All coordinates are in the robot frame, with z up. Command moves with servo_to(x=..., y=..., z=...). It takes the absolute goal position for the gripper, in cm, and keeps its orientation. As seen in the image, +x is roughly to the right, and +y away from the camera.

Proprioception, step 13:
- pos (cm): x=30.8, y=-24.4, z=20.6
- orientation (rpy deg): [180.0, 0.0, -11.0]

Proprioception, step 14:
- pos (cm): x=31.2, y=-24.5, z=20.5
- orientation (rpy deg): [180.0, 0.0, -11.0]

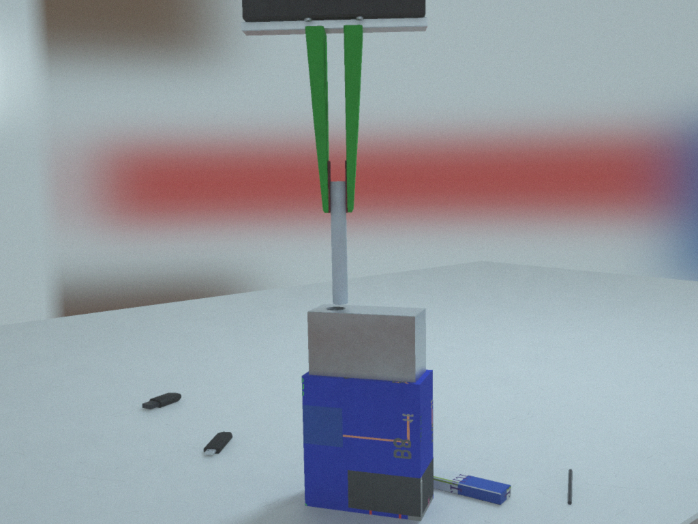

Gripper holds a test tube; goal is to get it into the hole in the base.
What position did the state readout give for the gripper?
x=31.2, y=-24.5, z=20.5
